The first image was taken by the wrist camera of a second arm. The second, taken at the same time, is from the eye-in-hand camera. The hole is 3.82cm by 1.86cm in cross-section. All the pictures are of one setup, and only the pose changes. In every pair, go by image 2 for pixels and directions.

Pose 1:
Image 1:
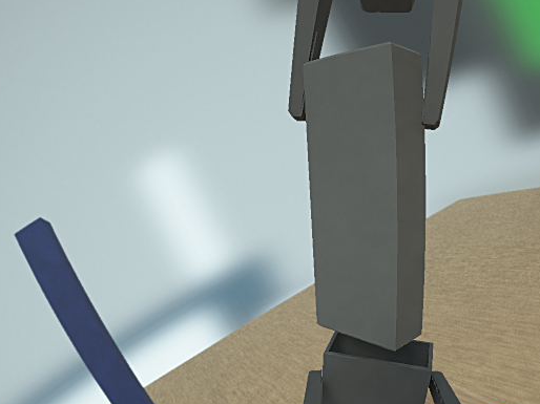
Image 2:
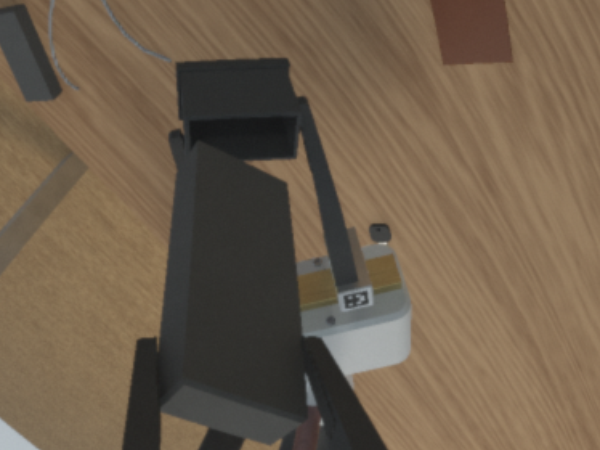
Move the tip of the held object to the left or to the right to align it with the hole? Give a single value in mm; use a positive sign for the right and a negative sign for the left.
6.3
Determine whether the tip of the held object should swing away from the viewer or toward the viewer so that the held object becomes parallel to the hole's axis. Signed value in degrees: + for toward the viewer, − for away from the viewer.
4
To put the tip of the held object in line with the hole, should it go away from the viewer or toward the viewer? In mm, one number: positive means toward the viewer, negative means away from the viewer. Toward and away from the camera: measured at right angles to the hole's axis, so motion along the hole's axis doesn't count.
7.2
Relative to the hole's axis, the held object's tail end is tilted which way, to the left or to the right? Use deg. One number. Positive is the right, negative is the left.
-5
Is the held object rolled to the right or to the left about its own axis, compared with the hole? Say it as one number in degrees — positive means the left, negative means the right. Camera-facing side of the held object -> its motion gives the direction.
-29

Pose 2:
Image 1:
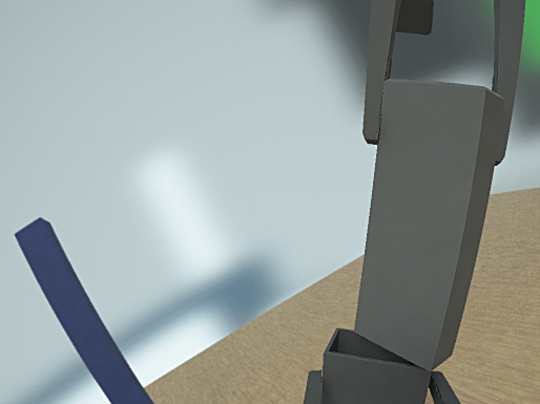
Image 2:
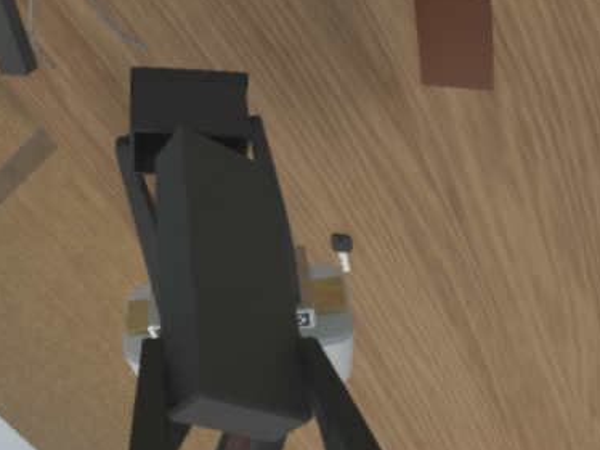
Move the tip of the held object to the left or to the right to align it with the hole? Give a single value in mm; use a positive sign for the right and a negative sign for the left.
-8.0
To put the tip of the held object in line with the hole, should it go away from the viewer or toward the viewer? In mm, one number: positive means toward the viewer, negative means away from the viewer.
1.0
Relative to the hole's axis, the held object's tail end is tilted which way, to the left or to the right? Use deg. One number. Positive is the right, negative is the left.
3
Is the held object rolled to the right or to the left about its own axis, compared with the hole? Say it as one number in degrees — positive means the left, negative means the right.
-29

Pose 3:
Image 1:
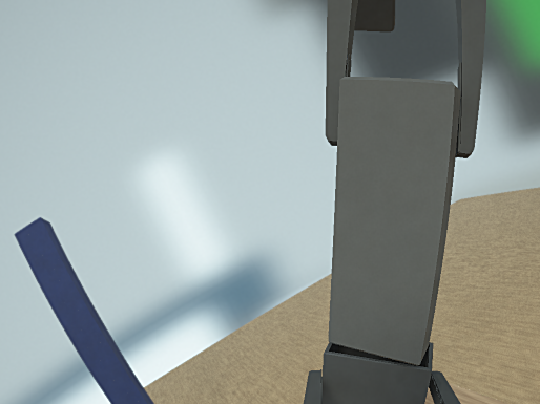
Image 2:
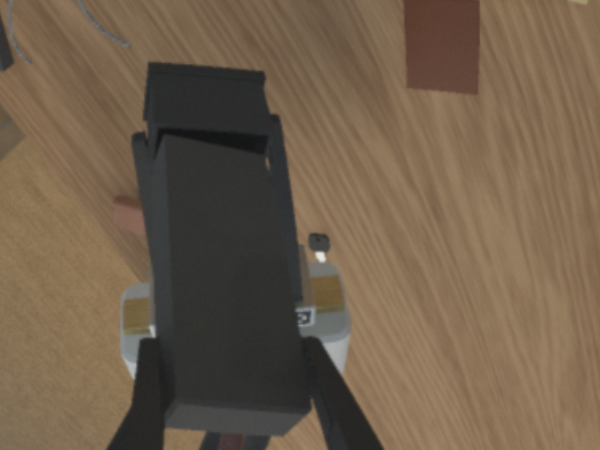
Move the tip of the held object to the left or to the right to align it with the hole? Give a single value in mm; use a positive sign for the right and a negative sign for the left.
1.3
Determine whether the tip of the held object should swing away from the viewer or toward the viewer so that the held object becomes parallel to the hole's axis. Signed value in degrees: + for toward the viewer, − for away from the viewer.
0
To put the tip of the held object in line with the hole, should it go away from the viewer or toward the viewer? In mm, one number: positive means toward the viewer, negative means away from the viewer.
2.0
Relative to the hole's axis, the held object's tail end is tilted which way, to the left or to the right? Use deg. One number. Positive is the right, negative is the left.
0
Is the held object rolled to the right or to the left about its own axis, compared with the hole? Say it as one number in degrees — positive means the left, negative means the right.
-10

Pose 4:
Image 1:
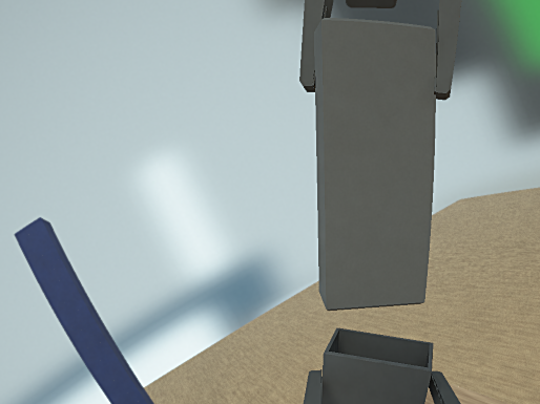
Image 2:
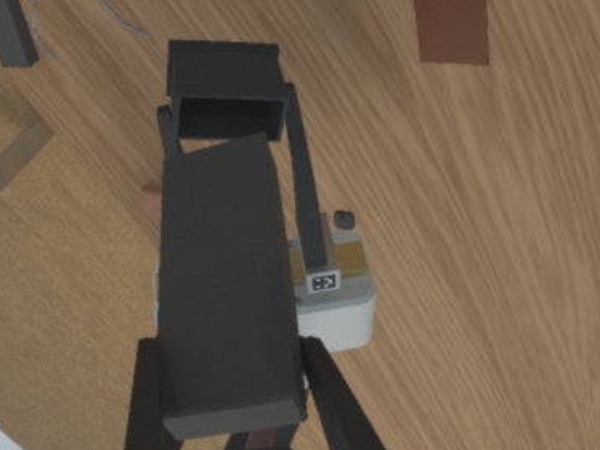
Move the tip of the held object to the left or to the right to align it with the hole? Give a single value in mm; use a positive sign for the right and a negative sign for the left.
6.1
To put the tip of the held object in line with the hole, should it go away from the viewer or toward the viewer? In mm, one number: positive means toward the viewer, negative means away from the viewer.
0.8
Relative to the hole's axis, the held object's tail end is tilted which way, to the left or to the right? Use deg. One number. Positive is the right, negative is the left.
-3
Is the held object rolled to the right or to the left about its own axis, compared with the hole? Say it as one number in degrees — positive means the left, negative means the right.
24

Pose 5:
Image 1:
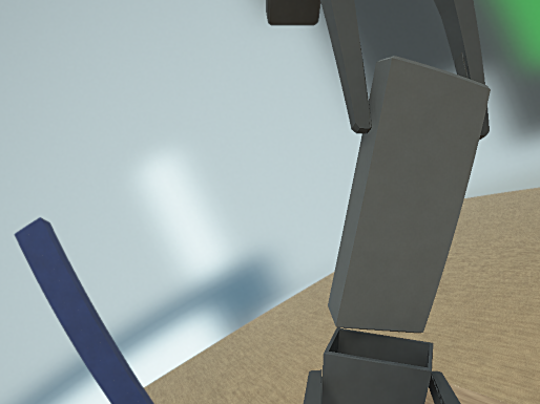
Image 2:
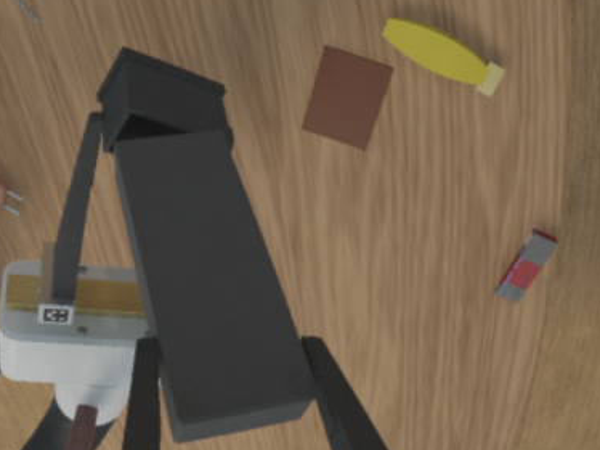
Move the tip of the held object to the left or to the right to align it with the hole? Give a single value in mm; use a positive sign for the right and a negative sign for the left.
0.8
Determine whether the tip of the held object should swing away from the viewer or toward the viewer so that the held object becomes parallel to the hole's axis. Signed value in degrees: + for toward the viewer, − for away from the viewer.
-4
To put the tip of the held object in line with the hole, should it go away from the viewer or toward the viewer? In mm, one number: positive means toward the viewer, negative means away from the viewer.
-6.5
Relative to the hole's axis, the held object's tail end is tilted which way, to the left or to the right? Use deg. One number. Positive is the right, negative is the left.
7
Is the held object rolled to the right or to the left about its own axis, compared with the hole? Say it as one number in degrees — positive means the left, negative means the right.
25

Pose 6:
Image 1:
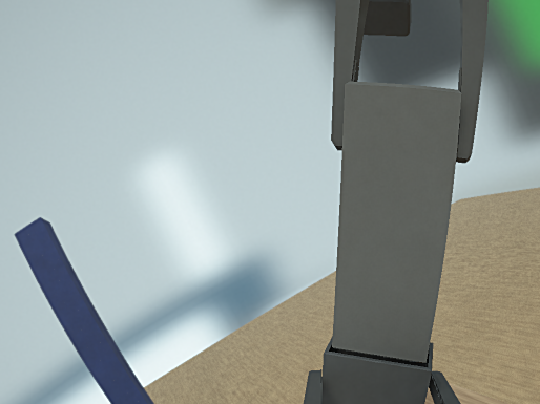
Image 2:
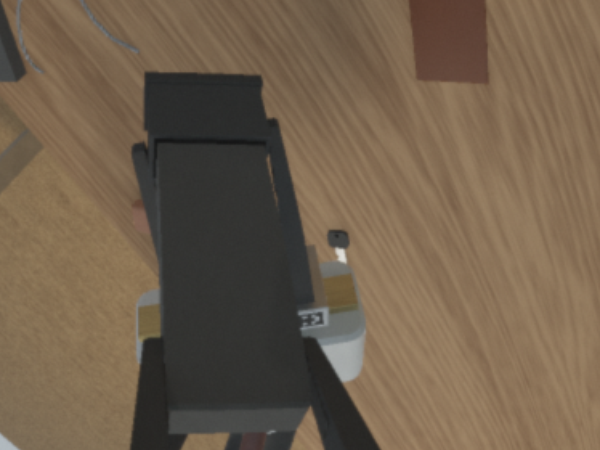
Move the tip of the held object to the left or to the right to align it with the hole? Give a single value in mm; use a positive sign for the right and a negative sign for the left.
0.0
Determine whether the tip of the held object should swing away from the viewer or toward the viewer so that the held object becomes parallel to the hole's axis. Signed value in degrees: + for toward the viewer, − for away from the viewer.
0
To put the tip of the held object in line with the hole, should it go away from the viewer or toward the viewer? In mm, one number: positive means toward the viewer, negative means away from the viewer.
0.0
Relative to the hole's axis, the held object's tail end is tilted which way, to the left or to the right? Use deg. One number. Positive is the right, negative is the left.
0
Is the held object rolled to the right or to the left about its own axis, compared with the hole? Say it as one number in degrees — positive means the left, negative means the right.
0
